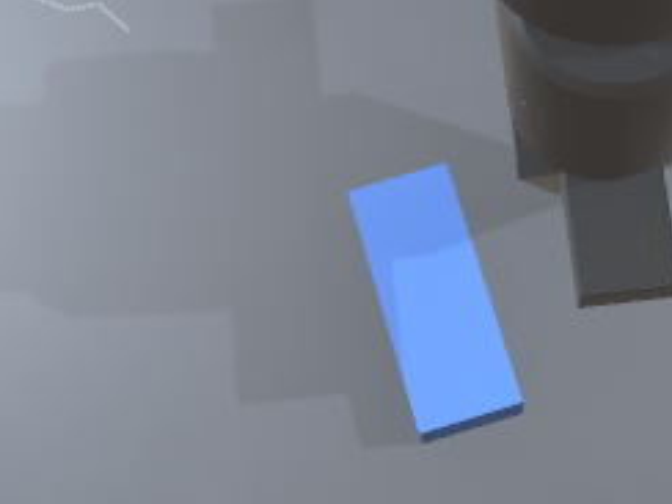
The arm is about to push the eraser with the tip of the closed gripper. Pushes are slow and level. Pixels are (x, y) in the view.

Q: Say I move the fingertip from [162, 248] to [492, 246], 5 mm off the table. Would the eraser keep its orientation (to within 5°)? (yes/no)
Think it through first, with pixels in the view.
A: In the view, it goes mostly right.
The center of mass is at [435, 302].
The push's line passes above the center of mass.
Pushing right, above the center of mass, turns it clockwise.
Answer: no
